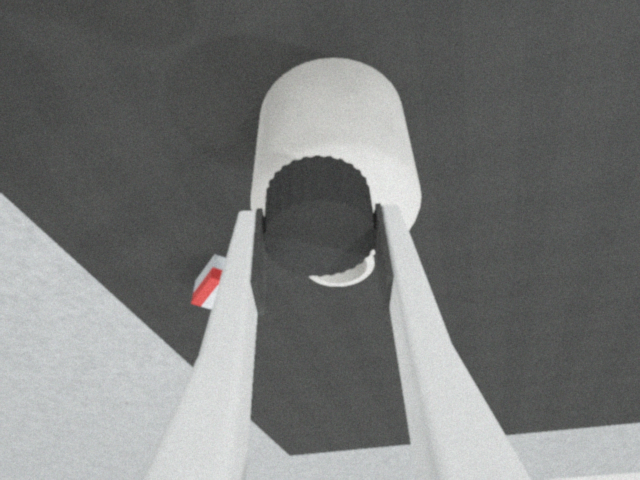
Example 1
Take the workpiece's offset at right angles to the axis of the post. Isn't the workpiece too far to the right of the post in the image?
No
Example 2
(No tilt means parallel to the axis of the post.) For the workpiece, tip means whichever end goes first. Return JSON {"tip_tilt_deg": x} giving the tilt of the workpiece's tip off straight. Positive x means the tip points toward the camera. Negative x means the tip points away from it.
{"tip_tilt_deg": -2}
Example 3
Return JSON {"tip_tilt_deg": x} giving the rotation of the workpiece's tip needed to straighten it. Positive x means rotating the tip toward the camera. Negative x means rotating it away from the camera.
{"tip_tilt_deg": 2}
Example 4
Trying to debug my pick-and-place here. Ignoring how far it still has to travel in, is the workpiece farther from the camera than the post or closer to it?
Closer
